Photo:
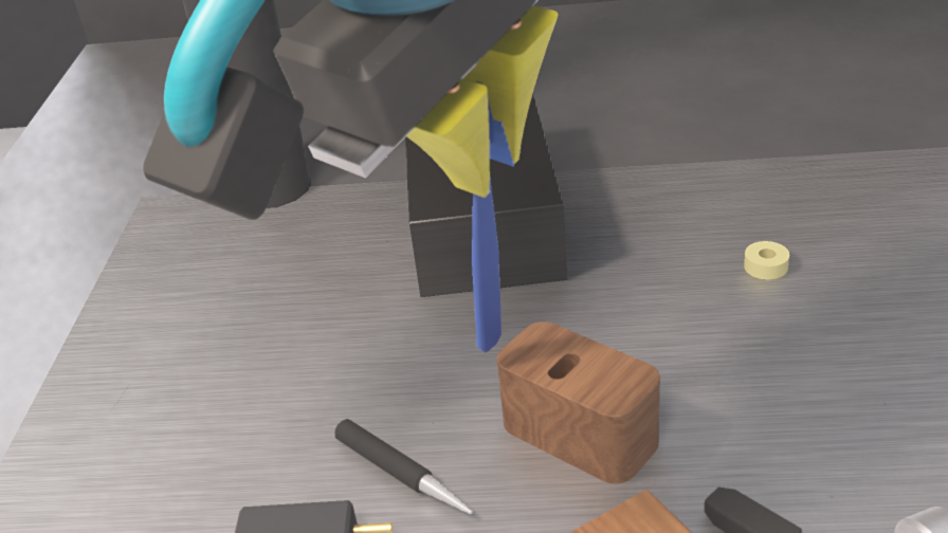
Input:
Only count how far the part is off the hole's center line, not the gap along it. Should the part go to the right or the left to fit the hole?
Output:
It should go to the right.
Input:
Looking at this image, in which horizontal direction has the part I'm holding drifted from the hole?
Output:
To the left.
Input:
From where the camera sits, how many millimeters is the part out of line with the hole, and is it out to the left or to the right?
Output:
30.0 mm, to the left
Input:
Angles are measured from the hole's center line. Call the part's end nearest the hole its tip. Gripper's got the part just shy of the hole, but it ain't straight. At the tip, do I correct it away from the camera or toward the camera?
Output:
Toward
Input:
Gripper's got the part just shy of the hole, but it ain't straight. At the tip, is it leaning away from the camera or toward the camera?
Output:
Away
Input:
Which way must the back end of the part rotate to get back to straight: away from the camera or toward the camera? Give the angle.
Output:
Away from the camera, 2°
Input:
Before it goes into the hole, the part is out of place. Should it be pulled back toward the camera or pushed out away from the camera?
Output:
Pulled back
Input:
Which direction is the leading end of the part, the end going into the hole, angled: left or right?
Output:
left
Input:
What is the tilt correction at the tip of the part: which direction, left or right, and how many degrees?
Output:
Right, 3°
